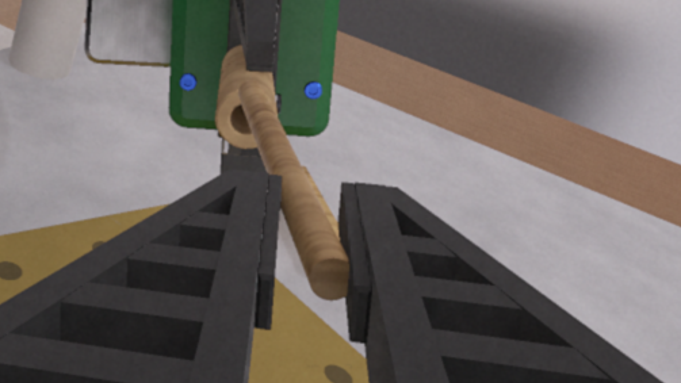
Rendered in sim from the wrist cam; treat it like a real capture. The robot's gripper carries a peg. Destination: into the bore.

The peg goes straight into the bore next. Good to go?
Not yet. Tilt the peg's rear end 7 deg left, pivoting on its leading end. Shift the peg 0.7 mm left and 7.3 mm away from the camera. Then guide it straight in.
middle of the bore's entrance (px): [246, 119]
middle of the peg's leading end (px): [250, 92]
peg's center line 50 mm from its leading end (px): [308, 225]
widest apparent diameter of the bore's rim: 33 px
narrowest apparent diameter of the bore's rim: 31 px
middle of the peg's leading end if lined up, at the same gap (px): [246, 134]
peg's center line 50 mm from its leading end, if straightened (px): [252, 221]
